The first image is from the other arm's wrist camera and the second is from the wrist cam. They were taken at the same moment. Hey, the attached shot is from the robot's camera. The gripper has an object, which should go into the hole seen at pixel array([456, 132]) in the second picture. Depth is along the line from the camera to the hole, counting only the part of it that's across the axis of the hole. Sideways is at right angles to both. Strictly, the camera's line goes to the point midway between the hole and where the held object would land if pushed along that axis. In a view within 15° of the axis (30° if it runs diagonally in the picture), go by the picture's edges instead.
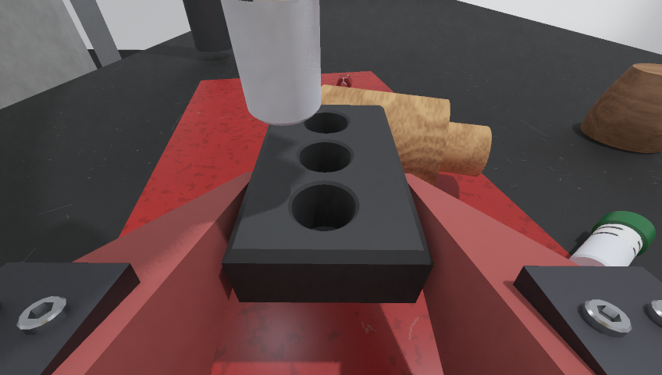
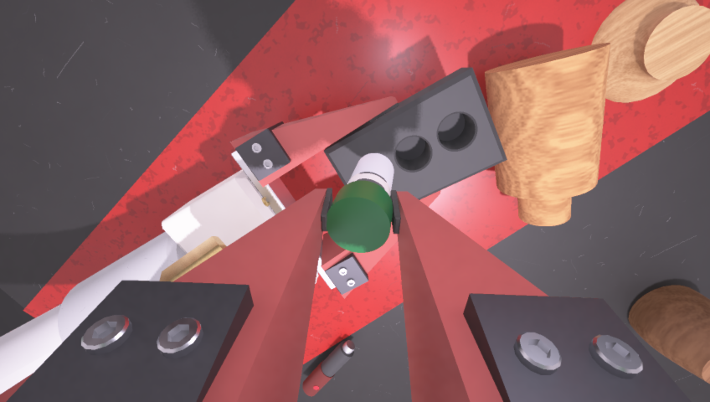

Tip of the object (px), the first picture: (285,106)
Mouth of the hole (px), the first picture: (326,120)
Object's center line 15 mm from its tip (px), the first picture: (274,27)
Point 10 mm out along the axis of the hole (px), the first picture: (326,94)
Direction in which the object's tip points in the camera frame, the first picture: [-0.01, 0.66, 0.75]
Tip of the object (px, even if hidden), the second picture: (375,170)
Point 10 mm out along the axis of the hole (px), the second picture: (462,137)
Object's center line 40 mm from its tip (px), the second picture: (358,222)
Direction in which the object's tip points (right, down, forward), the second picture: [0.18, -0.46, 0.87]
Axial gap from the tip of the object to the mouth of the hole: 23 mm
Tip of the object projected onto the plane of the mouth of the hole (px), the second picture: (375,154)
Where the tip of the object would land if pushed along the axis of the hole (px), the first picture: (293,187)
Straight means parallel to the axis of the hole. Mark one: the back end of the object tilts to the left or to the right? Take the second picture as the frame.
left
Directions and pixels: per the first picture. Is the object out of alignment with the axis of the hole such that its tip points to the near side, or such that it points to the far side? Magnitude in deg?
Far side, 6.4°
